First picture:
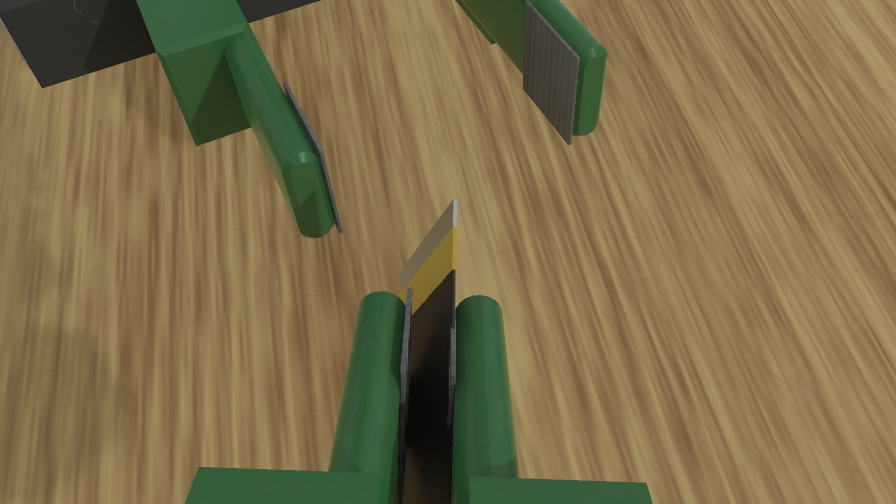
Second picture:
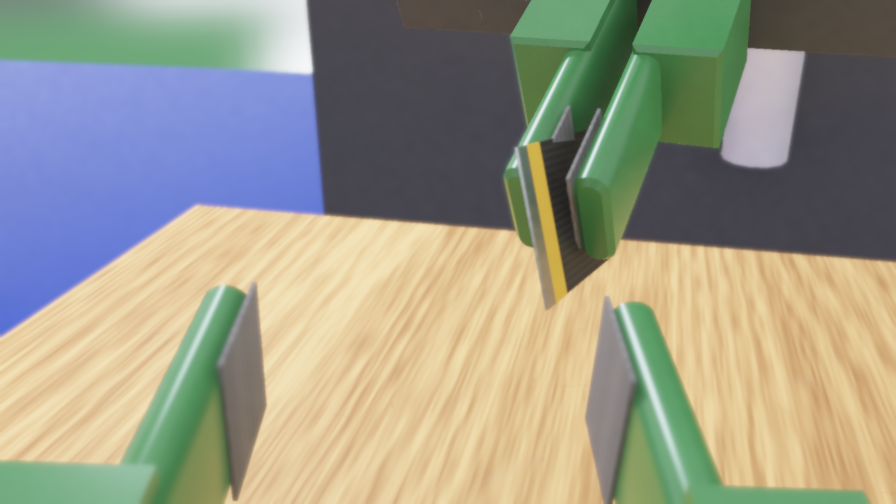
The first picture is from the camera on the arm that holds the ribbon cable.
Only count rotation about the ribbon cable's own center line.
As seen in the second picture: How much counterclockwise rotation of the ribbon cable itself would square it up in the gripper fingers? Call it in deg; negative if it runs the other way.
-17
